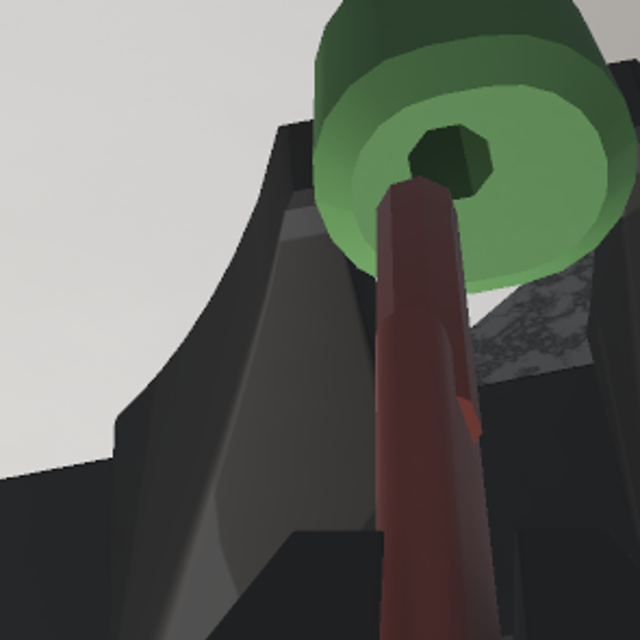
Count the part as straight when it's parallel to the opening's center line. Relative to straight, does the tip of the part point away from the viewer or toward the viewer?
toward
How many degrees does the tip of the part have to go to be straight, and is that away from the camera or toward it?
2°, away from the camera
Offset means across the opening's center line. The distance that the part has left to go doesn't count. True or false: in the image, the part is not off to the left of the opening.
False
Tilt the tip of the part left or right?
Left
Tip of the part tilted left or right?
Right
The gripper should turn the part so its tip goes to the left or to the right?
So the tip goes to the left.
